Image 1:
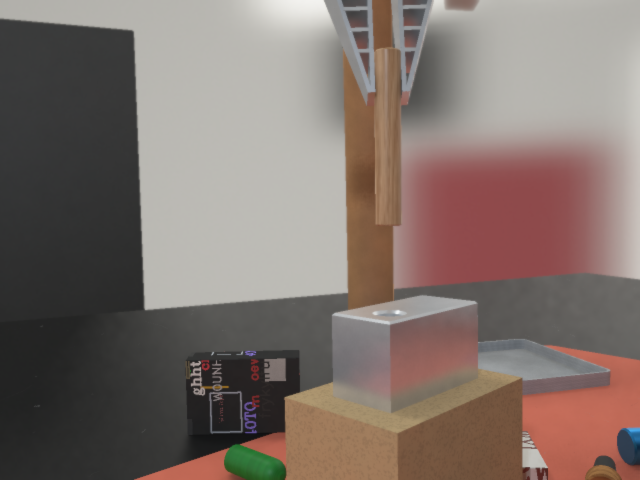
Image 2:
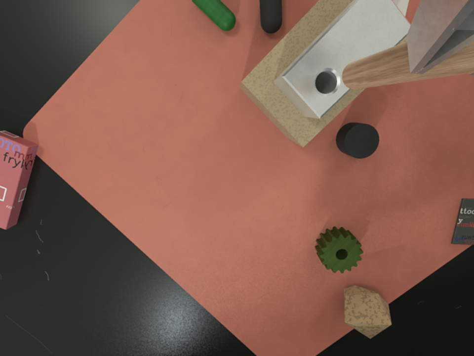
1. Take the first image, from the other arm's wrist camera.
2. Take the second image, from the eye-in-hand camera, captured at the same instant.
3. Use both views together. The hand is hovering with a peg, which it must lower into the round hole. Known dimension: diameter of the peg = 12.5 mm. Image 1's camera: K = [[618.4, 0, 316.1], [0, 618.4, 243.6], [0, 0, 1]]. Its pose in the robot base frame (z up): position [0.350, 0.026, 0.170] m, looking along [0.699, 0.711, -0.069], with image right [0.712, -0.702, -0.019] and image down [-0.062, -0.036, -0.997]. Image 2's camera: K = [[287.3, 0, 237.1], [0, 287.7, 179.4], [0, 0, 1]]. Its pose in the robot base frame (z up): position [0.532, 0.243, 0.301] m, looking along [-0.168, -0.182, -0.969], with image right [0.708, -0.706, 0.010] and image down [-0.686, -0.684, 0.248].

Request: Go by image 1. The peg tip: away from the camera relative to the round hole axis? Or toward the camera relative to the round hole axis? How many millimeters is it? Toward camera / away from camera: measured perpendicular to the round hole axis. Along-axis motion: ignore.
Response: toward, 0.2 mm

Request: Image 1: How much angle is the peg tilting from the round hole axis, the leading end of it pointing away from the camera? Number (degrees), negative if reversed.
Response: 0

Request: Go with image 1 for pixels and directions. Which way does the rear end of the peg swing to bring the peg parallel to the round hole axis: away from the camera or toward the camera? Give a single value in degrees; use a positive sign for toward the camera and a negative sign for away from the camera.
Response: 0
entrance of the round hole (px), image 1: [389, 313]
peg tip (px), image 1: [388, 225]
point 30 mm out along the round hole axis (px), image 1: [388, 251]
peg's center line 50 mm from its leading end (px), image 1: [387, 119]
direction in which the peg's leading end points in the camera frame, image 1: [0.02, 1.00, 0.07]
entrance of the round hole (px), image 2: [326, 82]
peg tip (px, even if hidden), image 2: [354, 75]
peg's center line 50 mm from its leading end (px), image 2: [421, 58]
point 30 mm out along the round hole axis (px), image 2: [344, 77]
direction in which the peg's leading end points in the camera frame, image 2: [-0.01, -0.25, 0.97]
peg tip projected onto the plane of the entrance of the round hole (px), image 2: [326, 82]
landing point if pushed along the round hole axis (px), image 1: [389, 313]
